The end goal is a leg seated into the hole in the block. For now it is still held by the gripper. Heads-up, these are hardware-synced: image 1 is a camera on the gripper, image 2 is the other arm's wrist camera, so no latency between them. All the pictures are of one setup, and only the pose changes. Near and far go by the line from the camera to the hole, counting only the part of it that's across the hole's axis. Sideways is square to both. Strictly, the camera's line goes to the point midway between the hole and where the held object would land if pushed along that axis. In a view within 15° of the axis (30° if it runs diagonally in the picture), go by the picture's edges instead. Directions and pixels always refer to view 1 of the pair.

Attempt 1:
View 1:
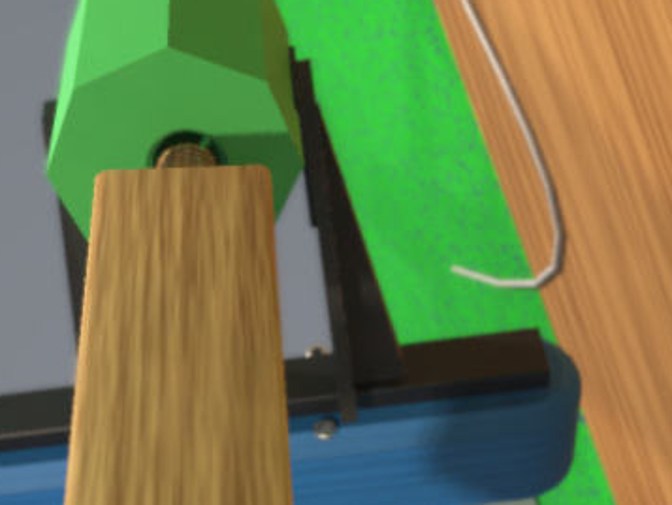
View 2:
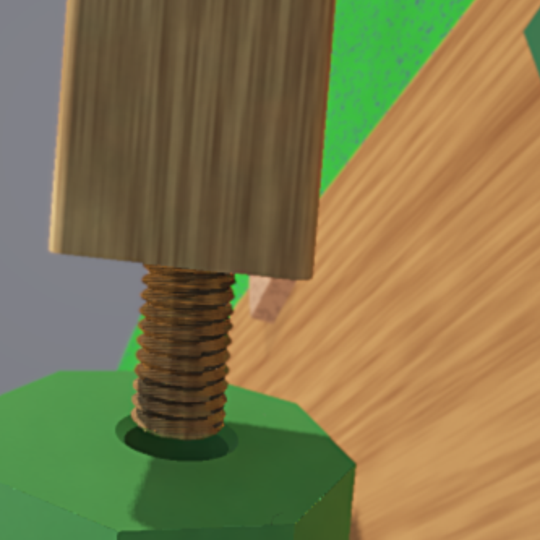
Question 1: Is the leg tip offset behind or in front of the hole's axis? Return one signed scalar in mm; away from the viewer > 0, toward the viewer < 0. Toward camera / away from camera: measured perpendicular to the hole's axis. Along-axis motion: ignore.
0.0
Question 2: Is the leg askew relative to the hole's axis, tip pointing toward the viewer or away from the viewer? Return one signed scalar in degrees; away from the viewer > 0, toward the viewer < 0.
0
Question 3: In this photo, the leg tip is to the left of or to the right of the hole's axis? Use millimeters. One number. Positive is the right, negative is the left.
0.0
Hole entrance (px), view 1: [187, 165]
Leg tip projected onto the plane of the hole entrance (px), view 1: [187, 165]
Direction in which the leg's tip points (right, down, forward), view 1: [0.00, -0.71, 0.71]

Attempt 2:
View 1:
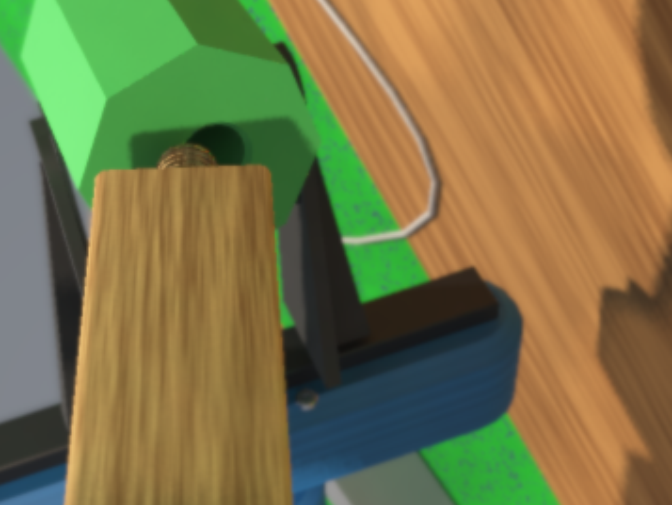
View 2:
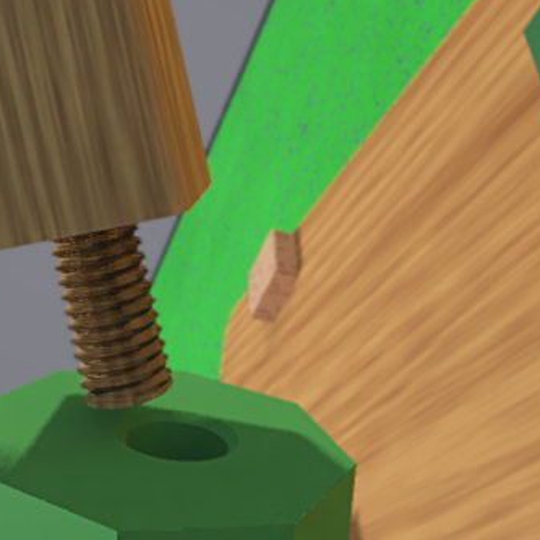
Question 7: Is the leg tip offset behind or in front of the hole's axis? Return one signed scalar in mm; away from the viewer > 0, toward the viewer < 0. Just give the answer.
-3.2
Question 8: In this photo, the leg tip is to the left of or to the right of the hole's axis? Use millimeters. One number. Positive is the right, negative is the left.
-4.5
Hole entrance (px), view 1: [214, 159]
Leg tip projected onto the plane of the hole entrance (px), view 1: [181, 159]
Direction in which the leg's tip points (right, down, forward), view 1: [0.00, -0.71, 0.71]
